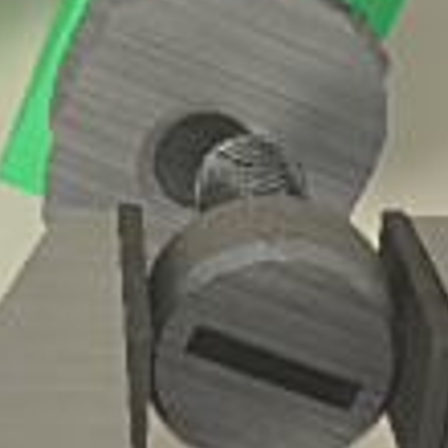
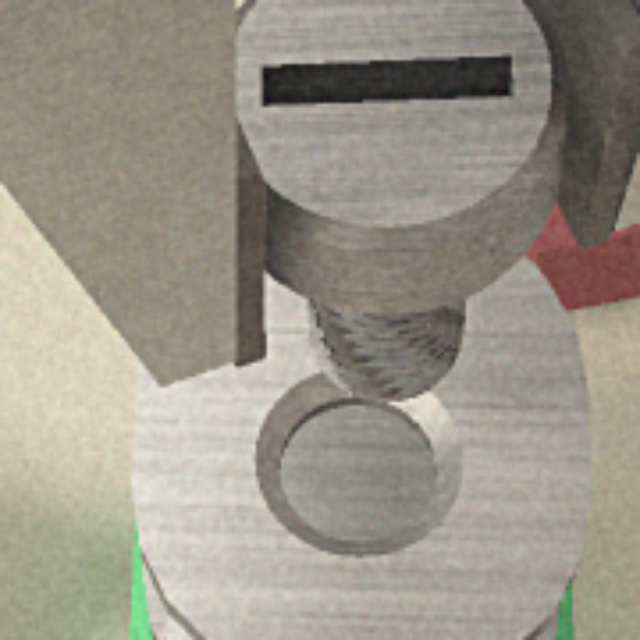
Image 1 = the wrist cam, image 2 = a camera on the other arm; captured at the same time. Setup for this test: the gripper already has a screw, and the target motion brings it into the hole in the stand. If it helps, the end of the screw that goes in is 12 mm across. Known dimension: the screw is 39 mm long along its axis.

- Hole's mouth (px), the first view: (208, 168)
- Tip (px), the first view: (250, 183)
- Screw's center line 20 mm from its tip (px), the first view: (261, 266)
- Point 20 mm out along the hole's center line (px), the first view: (222, 243)
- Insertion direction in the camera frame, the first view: [0.02, -0.44, 0.90]
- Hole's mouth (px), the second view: (358, 460)
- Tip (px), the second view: (386, 334)
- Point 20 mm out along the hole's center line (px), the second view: (367, 357)
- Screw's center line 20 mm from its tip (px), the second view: (386, 218)
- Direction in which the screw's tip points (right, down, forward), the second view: [0.15, 0.39, 0.91]
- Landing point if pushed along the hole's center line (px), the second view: (379, 403)
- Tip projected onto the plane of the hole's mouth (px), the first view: (238, 136)
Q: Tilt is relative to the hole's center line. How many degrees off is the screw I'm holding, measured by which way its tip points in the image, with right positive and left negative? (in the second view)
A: 2°
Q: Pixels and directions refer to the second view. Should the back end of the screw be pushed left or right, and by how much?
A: Right, 2°
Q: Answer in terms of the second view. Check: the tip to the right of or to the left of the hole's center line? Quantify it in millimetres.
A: 1.2 mm right
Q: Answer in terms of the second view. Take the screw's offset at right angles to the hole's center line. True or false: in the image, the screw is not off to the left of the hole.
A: True
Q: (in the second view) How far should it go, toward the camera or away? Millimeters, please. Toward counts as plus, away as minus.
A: +5.1 mm
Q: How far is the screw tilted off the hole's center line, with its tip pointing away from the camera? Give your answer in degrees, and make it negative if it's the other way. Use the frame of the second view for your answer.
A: 1
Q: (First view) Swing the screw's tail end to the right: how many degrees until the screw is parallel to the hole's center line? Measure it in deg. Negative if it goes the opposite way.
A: 3
